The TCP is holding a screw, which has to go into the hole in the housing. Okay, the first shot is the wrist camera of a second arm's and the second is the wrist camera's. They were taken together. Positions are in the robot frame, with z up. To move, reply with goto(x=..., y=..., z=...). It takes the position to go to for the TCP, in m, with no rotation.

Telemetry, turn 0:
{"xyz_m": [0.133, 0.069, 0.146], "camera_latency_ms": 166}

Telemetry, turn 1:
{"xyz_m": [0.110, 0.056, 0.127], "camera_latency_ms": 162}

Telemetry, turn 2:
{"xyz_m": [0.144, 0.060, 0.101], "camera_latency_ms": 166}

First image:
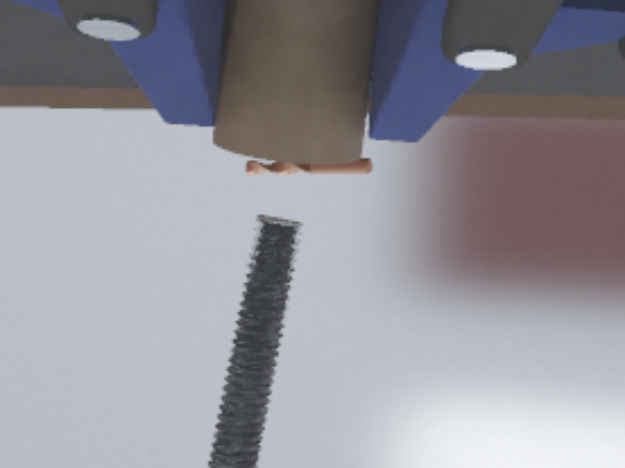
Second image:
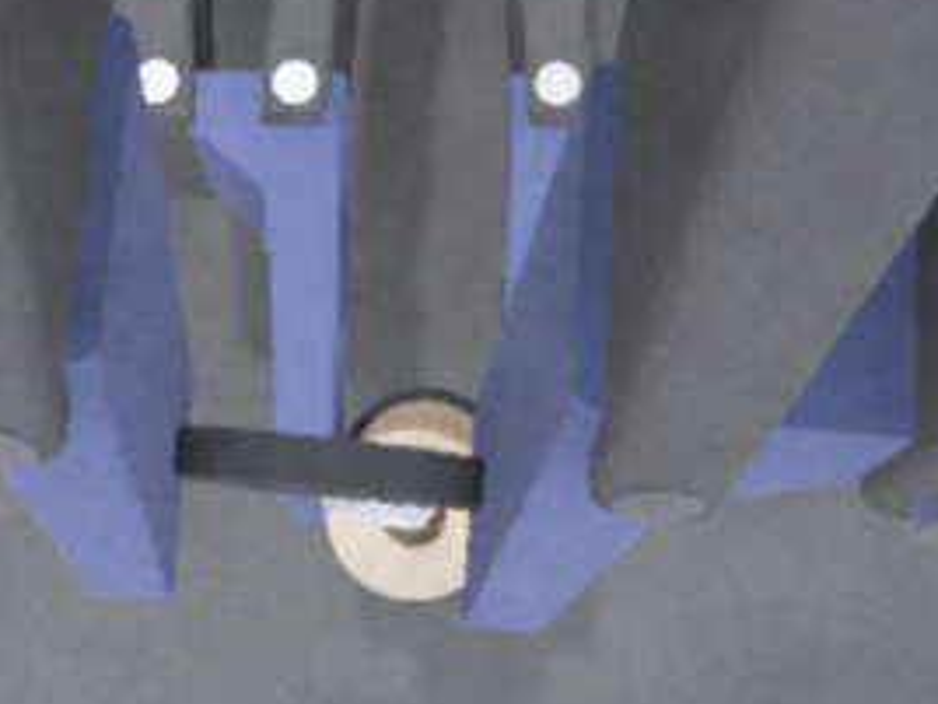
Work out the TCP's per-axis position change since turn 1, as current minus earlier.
[0.034, 0.004, -0.026]
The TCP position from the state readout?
[0.144, 0.060, 0.101]
